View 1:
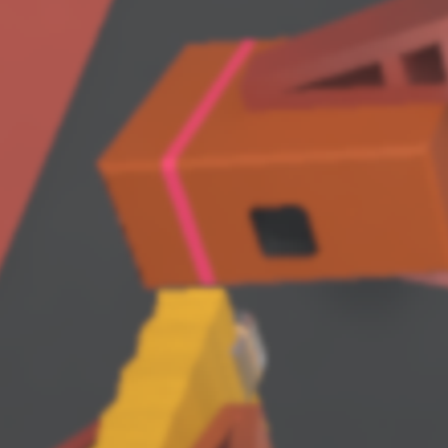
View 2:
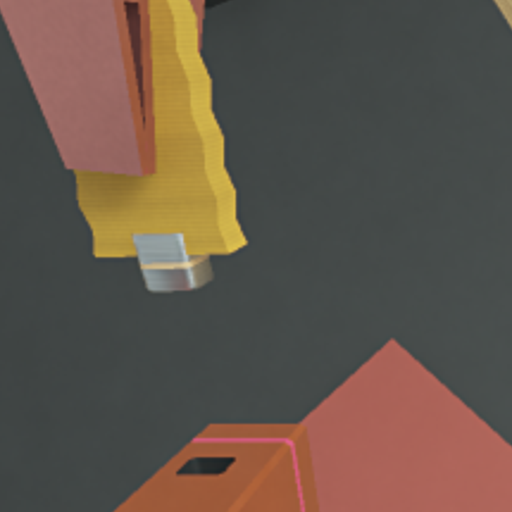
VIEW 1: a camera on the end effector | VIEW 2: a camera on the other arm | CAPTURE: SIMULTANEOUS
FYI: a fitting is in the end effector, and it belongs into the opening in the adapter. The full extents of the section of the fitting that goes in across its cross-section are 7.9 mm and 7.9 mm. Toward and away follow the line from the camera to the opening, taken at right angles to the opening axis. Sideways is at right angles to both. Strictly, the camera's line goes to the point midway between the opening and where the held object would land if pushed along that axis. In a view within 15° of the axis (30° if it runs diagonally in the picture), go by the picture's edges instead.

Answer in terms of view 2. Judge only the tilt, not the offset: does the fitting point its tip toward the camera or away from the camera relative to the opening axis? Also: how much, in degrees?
away, 2°
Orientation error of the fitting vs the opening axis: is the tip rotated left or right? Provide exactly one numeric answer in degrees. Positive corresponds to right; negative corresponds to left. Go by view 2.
3
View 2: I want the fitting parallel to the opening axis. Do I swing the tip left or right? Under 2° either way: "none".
left
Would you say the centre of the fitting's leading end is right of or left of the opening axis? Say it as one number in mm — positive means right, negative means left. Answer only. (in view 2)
1.9
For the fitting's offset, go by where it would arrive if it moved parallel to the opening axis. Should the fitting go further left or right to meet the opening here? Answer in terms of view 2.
left
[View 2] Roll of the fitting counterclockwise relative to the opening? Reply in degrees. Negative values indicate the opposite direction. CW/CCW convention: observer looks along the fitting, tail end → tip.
-3
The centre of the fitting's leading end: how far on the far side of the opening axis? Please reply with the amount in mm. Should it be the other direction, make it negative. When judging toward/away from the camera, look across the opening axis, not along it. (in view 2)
-2.8
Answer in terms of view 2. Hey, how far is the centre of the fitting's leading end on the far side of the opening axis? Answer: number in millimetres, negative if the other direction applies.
-2.8
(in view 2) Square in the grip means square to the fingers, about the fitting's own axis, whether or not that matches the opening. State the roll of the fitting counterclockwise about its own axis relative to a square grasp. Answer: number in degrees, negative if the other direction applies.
0
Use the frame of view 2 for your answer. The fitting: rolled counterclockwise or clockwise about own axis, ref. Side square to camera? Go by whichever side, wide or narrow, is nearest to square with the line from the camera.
clockwise
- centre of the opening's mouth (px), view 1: [283, 232]
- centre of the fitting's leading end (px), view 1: [225, 338]
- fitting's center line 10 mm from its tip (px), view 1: [205, 391]
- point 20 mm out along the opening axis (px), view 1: [242, 313]
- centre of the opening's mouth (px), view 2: [206, 465]
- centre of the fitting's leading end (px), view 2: [181, 284]
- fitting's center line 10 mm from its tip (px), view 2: [162, 214]
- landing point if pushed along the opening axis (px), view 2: [219, 470]
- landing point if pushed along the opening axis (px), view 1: [291, 211]
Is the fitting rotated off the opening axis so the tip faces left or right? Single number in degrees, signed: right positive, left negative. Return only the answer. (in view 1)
-4
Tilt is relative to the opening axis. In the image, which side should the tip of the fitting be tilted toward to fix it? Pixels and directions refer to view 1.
Right
